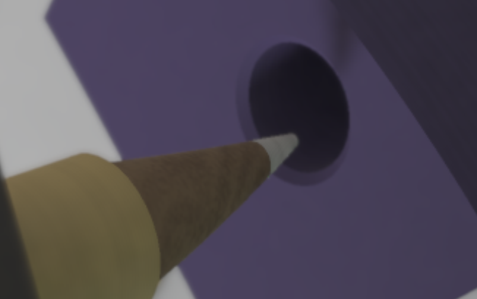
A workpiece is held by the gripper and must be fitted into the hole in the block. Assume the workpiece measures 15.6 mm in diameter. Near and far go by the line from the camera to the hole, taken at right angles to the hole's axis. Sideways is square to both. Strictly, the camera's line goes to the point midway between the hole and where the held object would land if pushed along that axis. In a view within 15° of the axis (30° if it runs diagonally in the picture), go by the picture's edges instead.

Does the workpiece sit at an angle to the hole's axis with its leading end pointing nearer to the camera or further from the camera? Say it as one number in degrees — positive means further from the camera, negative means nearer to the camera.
5
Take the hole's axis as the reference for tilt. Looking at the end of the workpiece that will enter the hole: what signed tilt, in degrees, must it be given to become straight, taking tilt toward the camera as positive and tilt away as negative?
5°
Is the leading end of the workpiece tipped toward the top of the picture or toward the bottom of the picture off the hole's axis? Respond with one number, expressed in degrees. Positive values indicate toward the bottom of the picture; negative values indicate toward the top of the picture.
0
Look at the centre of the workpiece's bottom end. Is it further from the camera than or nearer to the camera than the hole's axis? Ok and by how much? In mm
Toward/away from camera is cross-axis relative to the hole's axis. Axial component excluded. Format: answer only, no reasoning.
6.3 mm nearer
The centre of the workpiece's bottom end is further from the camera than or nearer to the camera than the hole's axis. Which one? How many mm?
6.3 mm nearer
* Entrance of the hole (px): (290, 112)
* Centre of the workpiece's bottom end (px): (292, 140)
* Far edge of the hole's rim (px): (250, 135)
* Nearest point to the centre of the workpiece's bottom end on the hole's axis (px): (248, 134)
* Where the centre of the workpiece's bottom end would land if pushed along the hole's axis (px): (333, 115)
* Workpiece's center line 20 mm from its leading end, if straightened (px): (151, 214)
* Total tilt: 5 degrees
